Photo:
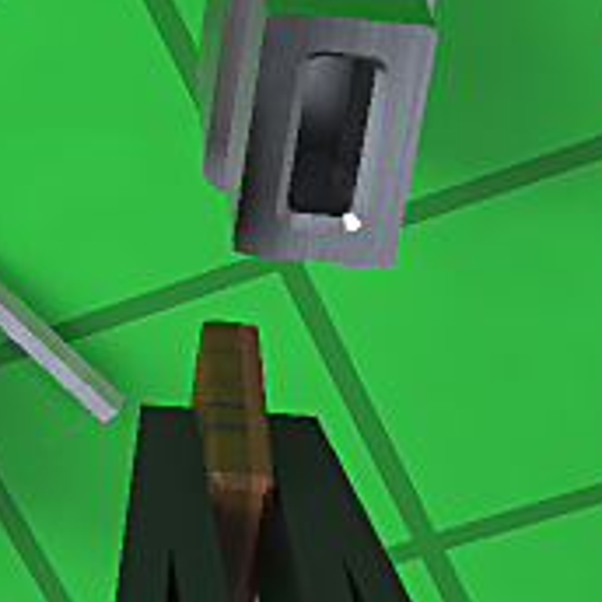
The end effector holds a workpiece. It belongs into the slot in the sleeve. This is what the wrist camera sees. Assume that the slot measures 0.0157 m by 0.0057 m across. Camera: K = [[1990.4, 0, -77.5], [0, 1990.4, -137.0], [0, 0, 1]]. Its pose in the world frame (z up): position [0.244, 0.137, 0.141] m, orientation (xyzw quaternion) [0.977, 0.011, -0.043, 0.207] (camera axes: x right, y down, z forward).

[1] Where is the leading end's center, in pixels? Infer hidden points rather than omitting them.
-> x=219, y=387
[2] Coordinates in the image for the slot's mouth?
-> x=331, y=143
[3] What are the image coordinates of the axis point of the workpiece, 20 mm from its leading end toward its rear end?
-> x=232, y=557
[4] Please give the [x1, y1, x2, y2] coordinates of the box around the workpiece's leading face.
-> [191, 321, 248, 450]
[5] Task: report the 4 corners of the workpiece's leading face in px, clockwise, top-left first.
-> x=209, y=321, x=248, y=325, x=229, y=450, x=191, y=446
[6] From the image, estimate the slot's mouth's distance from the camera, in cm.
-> 17.4 cm
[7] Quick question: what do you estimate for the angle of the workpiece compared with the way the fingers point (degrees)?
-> 4°
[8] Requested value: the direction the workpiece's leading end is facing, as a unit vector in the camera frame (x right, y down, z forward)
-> [0.09, -0.40, 0.91]
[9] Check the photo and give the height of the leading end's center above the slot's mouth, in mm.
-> 9 mm
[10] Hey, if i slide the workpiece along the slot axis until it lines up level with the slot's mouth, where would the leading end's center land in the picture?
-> x=214, y=318
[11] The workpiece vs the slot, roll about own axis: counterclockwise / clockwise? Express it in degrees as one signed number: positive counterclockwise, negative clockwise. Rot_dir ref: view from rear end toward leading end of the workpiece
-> 0
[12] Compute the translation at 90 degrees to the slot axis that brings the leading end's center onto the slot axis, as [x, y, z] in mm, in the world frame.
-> [8.7, 18.7, 0.0]
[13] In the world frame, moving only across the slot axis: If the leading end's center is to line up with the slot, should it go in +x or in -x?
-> +x
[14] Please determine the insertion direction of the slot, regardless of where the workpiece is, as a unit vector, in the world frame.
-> [0.00, 0.00, -1.00]
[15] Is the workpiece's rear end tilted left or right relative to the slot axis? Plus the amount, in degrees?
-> 0°
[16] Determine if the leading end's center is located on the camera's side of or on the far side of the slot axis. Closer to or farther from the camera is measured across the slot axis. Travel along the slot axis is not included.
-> far side
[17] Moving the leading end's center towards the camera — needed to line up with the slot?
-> yes
